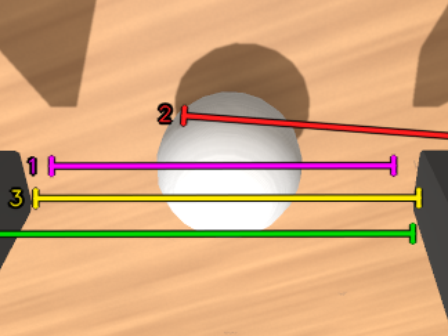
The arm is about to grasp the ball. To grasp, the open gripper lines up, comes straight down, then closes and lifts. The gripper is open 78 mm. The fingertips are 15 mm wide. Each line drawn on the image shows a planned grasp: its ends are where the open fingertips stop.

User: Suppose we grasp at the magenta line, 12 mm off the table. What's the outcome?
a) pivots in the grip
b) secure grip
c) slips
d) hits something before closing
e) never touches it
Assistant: b
